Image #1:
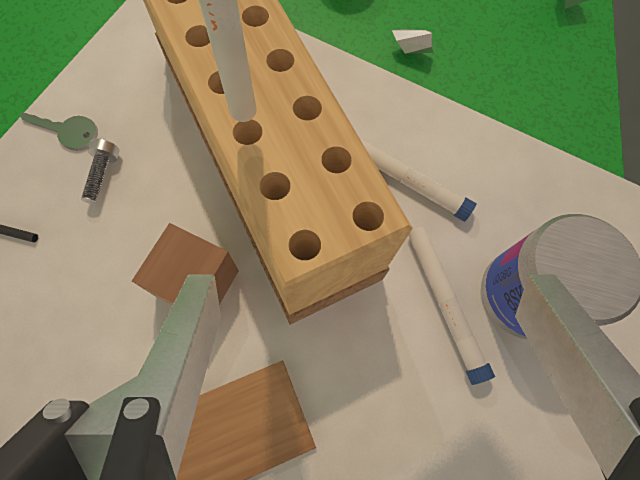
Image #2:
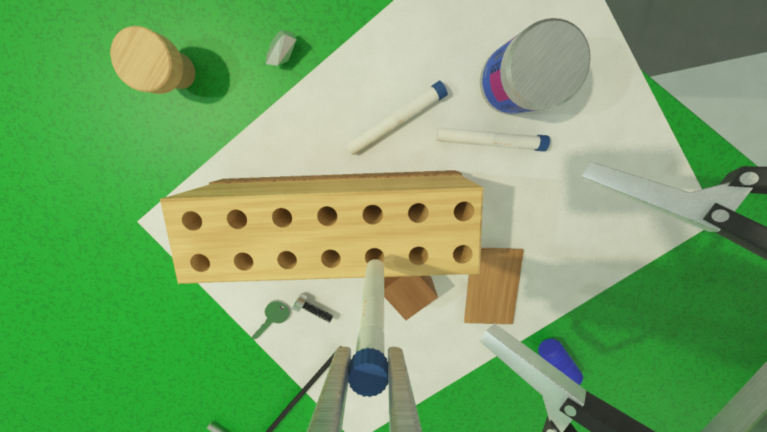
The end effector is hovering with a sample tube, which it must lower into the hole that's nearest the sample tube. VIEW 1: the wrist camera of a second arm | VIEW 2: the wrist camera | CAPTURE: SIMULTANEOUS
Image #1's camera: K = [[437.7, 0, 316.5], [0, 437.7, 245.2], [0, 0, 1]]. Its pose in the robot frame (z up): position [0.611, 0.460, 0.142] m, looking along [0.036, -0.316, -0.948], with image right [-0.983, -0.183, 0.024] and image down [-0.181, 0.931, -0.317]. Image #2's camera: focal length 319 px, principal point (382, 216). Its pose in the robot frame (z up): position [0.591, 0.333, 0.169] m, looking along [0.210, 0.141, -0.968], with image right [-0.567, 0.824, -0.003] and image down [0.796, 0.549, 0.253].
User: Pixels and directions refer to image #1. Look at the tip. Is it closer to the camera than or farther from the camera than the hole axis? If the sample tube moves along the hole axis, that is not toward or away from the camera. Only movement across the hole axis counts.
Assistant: Closer
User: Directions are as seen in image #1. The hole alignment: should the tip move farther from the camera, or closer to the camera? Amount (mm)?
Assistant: 0.8 mm farther
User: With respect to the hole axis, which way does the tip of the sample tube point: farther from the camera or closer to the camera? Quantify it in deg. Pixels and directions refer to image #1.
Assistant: 0°
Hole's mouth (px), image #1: (247, 131)
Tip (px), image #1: (243, 111)
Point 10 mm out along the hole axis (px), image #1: (244, 116)
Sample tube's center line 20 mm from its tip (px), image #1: (234, 73)
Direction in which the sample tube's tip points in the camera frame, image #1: [-0.02, 0.32, 0.95]
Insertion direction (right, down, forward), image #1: [-0.02, 0.32, 0.95]
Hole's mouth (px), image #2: (374, 257)
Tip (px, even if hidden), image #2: (375, 266)
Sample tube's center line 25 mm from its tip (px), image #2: (374, 288)
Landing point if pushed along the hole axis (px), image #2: (376, 257)
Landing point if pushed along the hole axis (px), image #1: (248, 133)
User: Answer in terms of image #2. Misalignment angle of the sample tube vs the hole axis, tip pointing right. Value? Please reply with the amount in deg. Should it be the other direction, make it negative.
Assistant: 0
